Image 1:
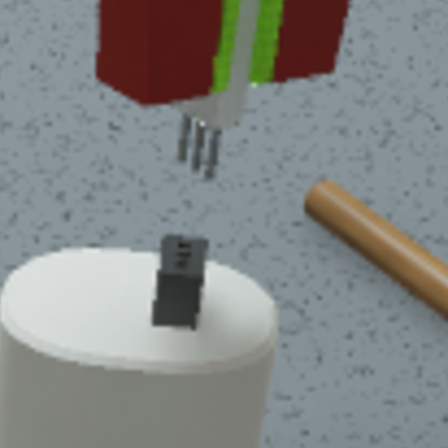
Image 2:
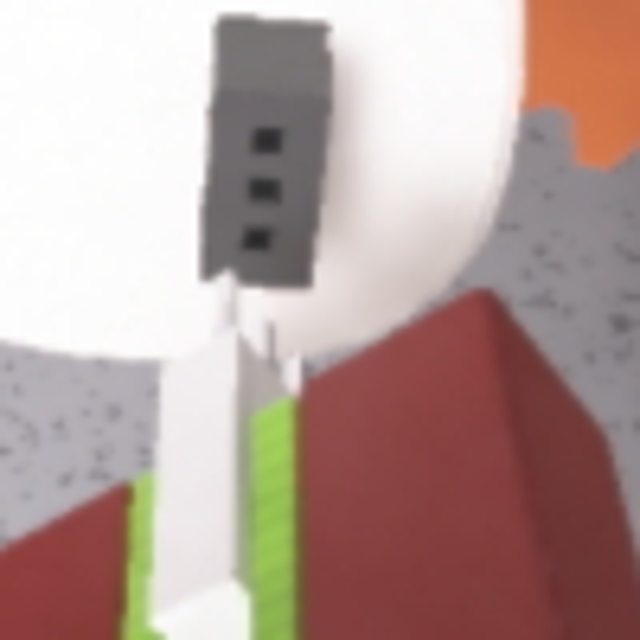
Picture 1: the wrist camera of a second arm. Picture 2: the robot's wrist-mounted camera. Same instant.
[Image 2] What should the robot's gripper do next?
Twist the gripped item 39° clockwise, as seen from its back end. Then slide it straight in.

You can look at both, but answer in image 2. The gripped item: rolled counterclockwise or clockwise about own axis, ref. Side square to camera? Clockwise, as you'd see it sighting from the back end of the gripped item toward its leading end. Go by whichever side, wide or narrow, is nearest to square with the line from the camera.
Counterclockwise
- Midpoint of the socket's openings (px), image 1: x=183, y=255
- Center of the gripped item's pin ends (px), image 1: x=195, y=170
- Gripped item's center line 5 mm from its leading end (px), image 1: x=201, y=126
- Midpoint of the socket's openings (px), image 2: x=263, y=192
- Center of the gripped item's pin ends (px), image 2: x=262, y=323
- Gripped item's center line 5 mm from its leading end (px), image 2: x=262, y=395
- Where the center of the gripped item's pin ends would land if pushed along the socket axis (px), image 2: x=263, y=192
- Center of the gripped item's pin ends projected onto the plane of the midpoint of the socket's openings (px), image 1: x=183, y=255
